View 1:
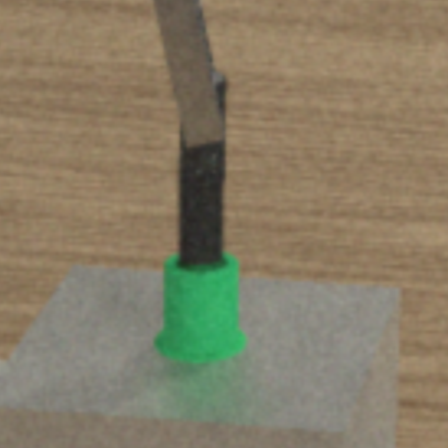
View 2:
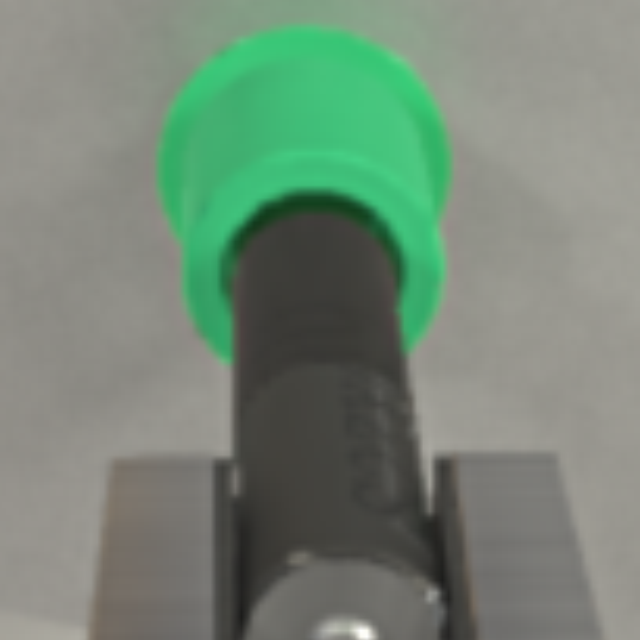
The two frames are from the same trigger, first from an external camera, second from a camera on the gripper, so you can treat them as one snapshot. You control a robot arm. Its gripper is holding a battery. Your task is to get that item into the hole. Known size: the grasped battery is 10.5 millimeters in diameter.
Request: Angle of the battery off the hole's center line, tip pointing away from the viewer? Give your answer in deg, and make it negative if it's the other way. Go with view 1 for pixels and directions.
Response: 0
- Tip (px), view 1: (200, 257)
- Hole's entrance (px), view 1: (201, 262)
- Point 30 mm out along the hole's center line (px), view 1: (203, 139)
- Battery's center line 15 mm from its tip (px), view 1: (201, 196)
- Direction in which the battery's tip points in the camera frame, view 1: [-0.05, 0.97, 0.23]
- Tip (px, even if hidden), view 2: (313, 285)
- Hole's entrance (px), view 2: (312, 275)
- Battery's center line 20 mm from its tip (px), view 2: (324, 424)
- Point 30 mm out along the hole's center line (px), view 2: (331, 494)
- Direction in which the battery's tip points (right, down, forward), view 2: [0.01, -0.31, 0.95]
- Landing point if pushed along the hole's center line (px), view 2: (312, 279)
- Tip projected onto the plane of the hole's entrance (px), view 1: (200, 262)
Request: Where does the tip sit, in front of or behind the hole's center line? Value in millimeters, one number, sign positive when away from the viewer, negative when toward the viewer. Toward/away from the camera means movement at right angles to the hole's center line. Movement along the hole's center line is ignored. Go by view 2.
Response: 0
